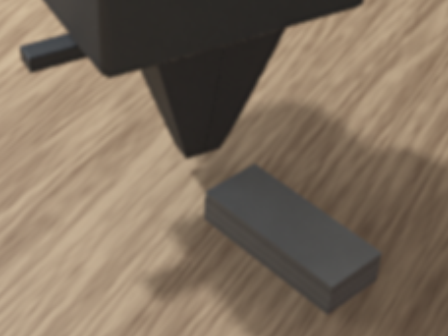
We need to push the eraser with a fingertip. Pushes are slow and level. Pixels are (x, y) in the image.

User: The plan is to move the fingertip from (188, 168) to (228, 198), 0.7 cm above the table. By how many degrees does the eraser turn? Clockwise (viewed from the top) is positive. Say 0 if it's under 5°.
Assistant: 0
